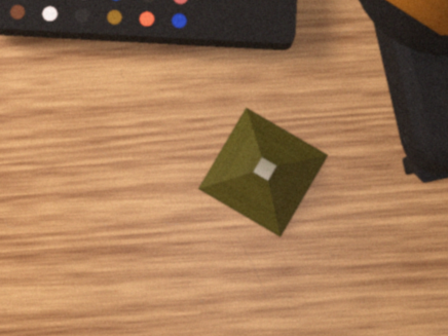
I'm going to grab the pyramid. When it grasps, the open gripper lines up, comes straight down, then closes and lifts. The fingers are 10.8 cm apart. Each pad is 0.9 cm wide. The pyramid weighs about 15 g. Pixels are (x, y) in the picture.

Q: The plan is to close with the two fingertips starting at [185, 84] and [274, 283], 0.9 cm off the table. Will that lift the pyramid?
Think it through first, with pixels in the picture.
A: Way in: clear.
The fingers overlap it by 0.4 cm from their tips.
They meet a corner or a slope.
That's too steep for friction to hold.
Answer: No
